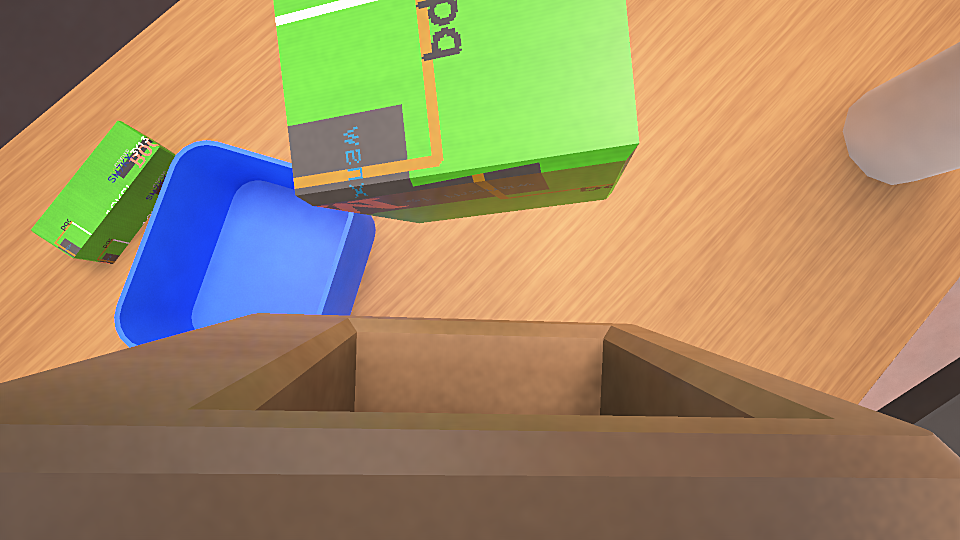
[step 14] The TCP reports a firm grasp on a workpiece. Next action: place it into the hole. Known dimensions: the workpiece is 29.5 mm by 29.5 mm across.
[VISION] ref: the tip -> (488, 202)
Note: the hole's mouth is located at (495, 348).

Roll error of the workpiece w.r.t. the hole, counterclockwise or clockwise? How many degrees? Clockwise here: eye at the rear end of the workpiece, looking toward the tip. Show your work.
Across its tip, its midline runs from (378, 216) to (613, 185)
Matched to the hole, that would run from (368, 213) to (605, 190)
So it's rolled about 17° clockwise
Answer: 17° clockwise
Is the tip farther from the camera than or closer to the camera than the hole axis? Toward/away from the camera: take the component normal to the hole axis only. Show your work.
Tip at (488, 202), hole at (495, 348)
Gap along the axis ≈ 15.4 mm
Pushed straight in, it lands at (483, 335)
Its miss has a component of 12.2 px farther from the camera
Scale that way ≈ 1.71 px/mm
Offset = 12.2 / 1.71 = 7.1 mm
Answer: Farther
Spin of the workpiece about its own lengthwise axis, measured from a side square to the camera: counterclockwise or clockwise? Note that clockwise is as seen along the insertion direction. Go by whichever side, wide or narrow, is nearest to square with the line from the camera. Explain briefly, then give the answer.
Across its tip, its midline runs from (378, 216) to (613, 185)
Square to the camera, that would run from (370, 214) to (609, 188)
So it's rolled about 11° clockwise
Answer: Clockwise
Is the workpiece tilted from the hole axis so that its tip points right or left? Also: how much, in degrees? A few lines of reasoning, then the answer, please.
Tip at (488, 202)
10 mm back along its center line: (479, 114)
If it were straight, that would be at (492, 114)
The difference has a component of 12.3 px left
At about 8.73 px/mm, that's 12.3 / 8.73 = 1.4 mm
Its rear end leans asin(1.4 / 10) = 8° that way, so its tip points right
Answer: 8° right
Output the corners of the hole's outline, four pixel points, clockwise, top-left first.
(232, 400), (357, 319), (603, 326), (789, 409)
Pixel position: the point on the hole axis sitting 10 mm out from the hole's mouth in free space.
(498, 247)
